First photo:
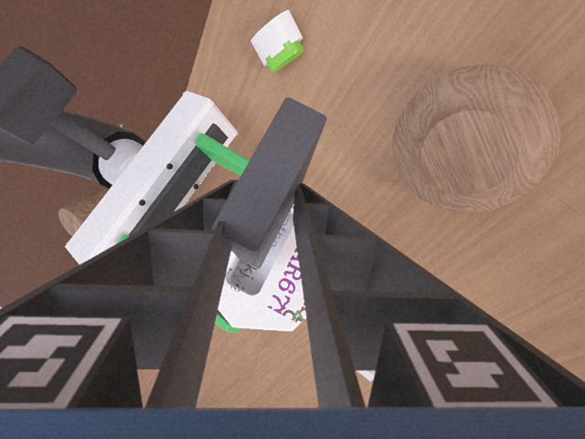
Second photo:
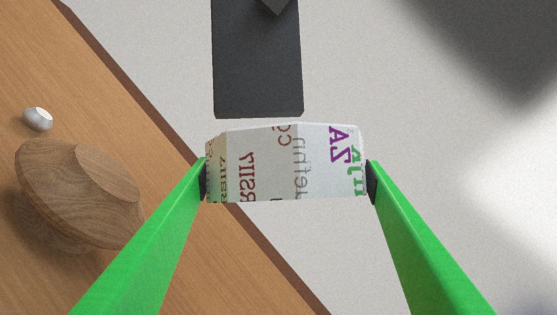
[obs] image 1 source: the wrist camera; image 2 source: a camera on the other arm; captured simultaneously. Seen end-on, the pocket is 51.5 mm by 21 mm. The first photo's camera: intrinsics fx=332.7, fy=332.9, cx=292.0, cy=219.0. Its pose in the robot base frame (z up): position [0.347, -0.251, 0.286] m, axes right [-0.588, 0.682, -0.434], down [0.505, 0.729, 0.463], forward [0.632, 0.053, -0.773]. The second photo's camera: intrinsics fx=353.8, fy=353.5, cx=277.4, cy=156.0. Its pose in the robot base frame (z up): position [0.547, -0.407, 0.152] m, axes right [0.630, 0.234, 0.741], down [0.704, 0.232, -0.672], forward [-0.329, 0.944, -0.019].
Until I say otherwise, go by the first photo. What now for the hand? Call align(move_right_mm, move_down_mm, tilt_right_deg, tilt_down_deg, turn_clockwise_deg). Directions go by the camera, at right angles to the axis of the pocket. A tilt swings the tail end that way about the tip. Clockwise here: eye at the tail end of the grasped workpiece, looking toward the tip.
align(-3.3, 10.3, 0, 0, 0)

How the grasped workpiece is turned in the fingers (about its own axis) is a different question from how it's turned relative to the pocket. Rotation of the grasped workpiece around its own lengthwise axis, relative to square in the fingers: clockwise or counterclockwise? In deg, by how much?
25 degrees clockwise
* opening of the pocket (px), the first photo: (261, 248)
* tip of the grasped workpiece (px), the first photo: (267, 226)
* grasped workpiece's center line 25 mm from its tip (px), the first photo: (268, 217)
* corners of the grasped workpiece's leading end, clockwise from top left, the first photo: (275, 186), (297, 197), (259, 269), (236, 257)
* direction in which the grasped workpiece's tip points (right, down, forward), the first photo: [-0.09, 0.19, 0.98]
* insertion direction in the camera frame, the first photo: [-0.09, 0.19, 0.98]
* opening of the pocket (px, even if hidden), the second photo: (281, 135)
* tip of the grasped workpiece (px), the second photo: (259, 115)
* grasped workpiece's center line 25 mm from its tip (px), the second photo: (257, 67)
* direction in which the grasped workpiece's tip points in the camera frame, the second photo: [0.05, 0.99, -0.11]
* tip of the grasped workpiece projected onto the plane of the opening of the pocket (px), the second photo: (260, 135)
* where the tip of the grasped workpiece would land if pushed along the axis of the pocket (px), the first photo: (267, 230)
